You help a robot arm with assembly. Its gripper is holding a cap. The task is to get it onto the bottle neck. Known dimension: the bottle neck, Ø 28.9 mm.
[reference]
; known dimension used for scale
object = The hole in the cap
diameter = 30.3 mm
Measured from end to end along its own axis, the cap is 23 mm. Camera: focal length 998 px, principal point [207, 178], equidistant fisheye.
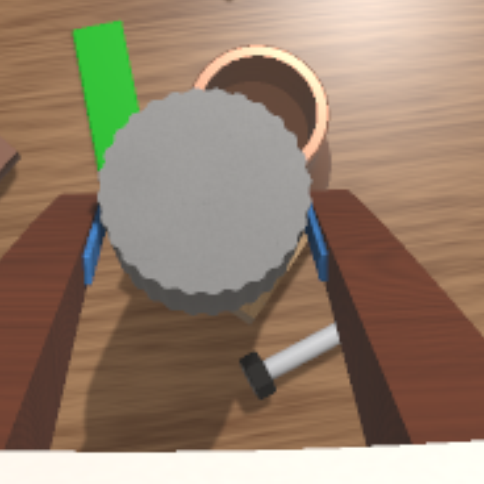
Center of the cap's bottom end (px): [204, 222]
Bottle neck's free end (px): [258, 110]
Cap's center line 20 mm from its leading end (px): [204, 192]
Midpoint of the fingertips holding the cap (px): [204, 201]
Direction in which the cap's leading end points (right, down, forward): [0.00, 0.28, 0.96]
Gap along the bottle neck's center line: 13.5 mm
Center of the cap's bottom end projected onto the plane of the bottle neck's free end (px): [203, 234]
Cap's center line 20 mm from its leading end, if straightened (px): [206, 199]
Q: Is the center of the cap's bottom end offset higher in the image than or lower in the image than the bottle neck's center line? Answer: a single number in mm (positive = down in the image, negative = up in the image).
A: 25.2
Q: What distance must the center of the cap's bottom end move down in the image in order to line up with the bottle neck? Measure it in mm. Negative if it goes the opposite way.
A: -25.2
